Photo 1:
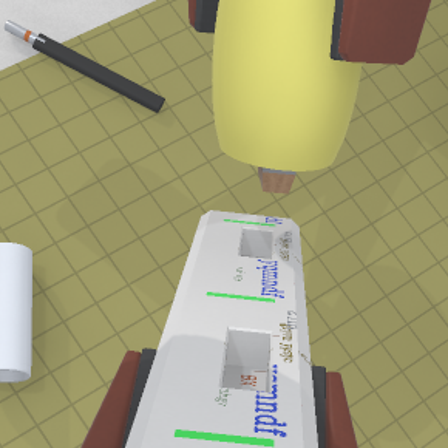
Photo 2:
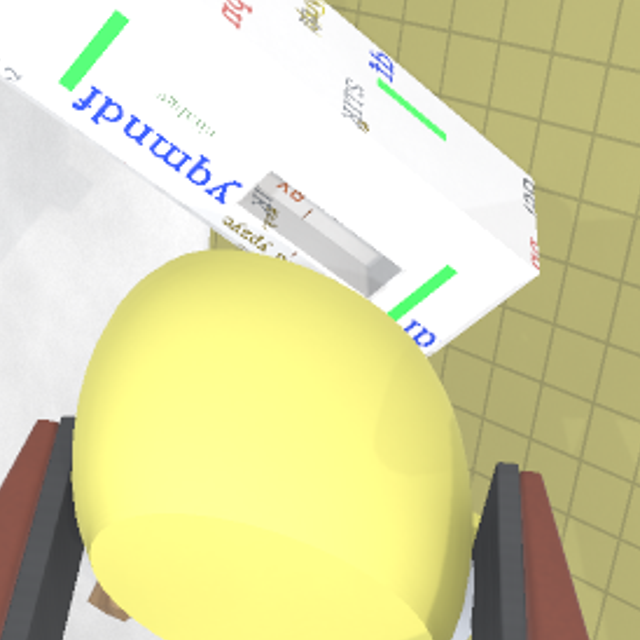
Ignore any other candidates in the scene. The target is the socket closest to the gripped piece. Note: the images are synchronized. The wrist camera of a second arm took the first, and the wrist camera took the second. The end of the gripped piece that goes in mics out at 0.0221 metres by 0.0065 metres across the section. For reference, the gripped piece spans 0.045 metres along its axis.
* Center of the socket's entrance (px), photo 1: [257, 242]
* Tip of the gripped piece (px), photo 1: [272, 183]
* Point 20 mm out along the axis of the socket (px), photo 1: [267, 149]
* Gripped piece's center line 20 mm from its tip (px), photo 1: [283, 84]
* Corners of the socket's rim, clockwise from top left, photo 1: [243, 227], [272, 230], [272, 258], [239, 255]
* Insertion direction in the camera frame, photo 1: [-0.10, 0.90, 0.43]
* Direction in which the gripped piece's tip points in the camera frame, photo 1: [-0.10, 0.90, 0.43]
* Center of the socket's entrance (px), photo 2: [321, 239]
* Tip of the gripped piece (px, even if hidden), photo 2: [302, 314]
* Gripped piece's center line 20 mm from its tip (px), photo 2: [288, 433]
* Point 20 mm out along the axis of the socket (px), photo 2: [310, 345]
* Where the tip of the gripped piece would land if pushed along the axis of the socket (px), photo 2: [309, 246]
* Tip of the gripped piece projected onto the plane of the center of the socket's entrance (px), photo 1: [265, 243]

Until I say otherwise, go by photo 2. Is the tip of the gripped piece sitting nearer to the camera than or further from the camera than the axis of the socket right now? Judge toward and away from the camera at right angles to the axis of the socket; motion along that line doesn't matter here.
Further

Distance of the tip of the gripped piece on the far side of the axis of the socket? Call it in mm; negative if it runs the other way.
1.4

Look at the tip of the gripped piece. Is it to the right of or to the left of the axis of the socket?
Left

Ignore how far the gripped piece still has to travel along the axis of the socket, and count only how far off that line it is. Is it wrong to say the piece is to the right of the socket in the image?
Yes

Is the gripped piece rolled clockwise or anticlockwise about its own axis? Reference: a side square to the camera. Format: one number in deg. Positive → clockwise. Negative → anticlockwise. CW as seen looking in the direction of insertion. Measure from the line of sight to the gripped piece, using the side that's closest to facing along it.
30.9

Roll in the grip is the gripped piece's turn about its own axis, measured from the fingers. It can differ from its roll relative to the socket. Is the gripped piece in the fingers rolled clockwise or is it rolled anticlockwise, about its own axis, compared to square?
Clockwise

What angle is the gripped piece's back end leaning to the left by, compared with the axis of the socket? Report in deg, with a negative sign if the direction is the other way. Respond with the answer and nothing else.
0.0

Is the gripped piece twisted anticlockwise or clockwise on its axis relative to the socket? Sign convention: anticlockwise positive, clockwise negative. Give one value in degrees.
4.4

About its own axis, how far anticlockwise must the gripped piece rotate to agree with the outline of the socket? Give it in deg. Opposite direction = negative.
-4.4
